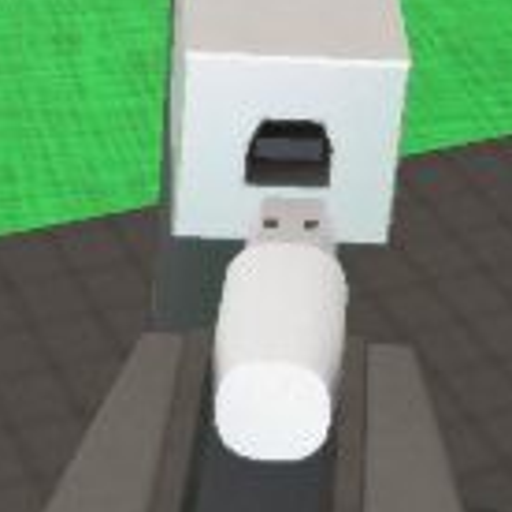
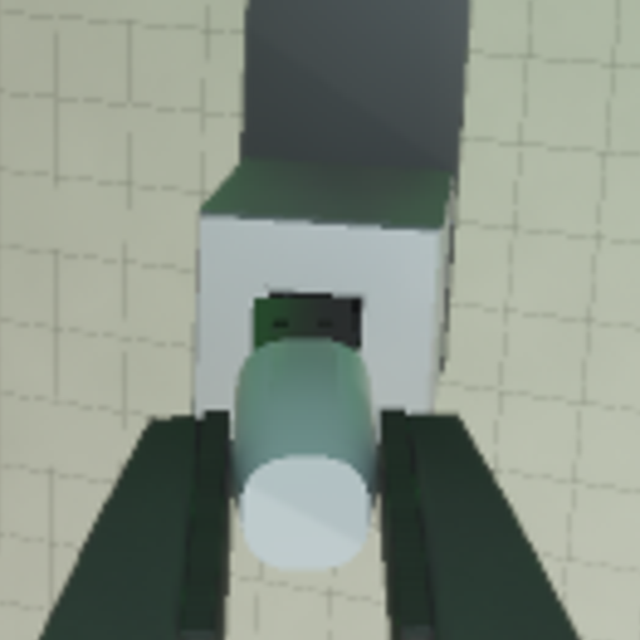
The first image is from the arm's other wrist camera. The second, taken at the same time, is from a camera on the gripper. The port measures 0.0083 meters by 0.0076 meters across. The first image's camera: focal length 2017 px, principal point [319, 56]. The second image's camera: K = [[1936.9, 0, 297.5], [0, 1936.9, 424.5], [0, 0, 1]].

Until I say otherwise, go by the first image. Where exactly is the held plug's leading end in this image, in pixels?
[292, 232]

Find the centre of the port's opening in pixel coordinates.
[289, 153]

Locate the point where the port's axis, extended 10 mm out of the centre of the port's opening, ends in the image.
[295, 213]

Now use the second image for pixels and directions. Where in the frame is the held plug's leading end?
[303, 338]

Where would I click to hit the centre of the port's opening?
[313, 335]

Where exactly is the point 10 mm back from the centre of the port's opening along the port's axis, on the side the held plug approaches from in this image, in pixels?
[301, 365]

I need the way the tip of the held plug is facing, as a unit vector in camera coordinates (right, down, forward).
[0.00, -0.42, 0.91]

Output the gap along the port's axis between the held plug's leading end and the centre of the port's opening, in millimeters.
9.9

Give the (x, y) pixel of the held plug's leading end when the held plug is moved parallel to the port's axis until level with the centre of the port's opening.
[314, 311]

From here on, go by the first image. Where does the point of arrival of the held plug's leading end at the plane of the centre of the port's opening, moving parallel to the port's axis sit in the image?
[287, 173]

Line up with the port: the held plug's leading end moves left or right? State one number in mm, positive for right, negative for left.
0.4

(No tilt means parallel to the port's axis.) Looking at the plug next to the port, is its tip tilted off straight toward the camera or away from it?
Its tip is tilted off away from the camera.

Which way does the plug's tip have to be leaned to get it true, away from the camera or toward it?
Toward

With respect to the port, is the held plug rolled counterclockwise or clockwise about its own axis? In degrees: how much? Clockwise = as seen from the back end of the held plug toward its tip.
3° counterclockwise

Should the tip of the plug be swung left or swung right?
It should be swung left.

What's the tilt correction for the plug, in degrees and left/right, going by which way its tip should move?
5° left

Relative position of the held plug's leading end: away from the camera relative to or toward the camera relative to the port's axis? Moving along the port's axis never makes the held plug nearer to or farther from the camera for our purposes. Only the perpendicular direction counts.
away

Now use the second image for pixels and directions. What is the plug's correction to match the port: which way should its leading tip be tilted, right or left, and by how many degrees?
Right, 6 degrees
